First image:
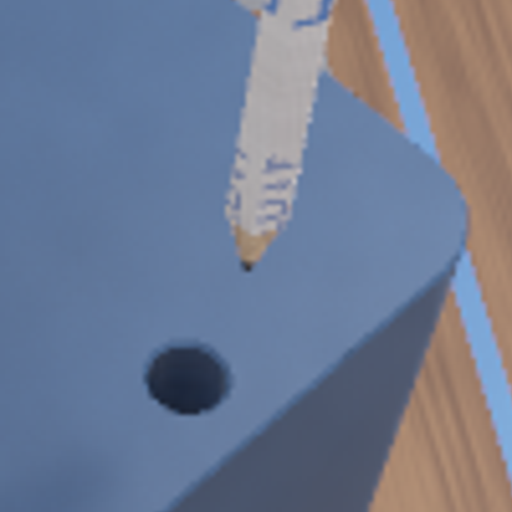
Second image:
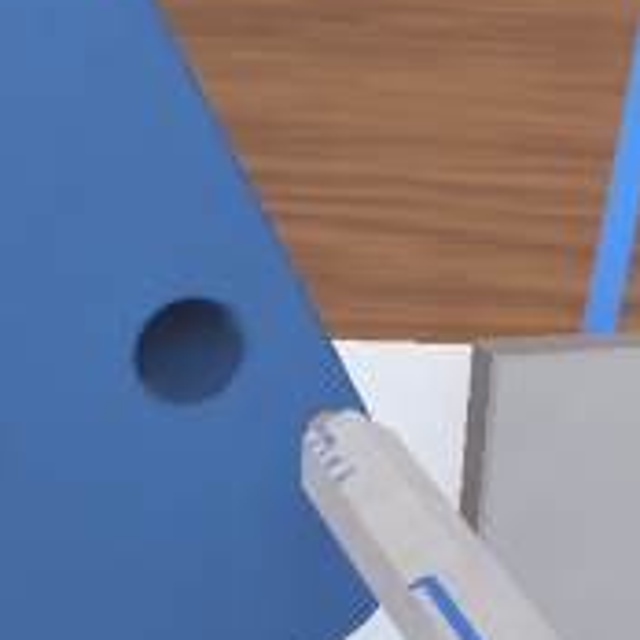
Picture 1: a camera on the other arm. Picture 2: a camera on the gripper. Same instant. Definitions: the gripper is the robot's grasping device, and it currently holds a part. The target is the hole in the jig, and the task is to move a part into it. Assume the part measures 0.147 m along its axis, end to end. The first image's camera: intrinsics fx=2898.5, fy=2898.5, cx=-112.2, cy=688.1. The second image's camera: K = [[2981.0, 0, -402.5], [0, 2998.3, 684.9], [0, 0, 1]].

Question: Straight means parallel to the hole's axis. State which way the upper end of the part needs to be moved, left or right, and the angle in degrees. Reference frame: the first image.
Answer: Right, 2 degrees
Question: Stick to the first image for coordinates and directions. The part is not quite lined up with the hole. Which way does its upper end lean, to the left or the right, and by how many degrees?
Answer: To the left, 2°
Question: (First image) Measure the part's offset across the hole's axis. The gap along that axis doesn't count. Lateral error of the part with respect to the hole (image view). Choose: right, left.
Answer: Right
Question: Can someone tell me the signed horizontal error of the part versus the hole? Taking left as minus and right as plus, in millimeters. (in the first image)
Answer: +3.4 mm
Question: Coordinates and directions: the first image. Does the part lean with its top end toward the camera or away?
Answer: away
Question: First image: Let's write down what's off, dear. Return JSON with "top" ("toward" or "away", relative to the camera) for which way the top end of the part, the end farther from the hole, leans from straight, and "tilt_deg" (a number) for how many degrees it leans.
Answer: {"top": "away", "tilt_deg": 4}
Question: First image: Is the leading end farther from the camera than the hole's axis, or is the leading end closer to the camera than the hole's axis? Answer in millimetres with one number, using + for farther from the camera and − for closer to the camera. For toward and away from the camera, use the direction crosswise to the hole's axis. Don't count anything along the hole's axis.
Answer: -1.2
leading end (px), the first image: [246, 269]
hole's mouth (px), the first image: [187, 377]
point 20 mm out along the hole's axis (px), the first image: [211, 274]
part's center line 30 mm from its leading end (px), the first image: [286, 65]
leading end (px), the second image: [317, 416]
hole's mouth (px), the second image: [191, 354]
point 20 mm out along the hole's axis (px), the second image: [263, 433]
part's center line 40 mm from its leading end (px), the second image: [464, 620]
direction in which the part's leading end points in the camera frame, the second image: [0.00, -0.39, 0.92]
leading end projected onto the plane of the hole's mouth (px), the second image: [226, 323]
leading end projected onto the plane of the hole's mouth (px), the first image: [215, 393]
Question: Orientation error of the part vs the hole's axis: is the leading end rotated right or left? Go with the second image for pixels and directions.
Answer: right
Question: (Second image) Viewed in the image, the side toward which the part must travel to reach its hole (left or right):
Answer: Left
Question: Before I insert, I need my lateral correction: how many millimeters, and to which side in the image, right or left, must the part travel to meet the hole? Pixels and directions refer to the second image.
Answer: 2.6 mm, left
